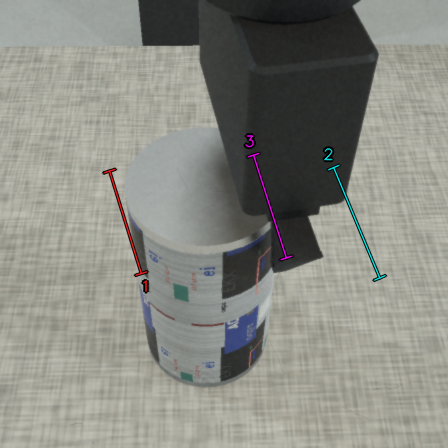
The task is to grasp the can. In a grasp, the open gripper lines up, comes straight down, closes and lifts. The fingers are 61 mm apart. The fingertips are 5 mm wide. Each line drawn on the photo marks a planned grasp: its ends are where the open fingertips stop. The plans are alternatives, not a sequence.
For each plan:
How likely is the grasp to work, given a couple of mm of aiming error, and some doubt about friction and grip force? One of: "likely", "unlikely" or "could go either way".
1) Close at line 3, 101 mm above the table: unlikely
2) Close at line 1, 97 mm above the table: unlikely
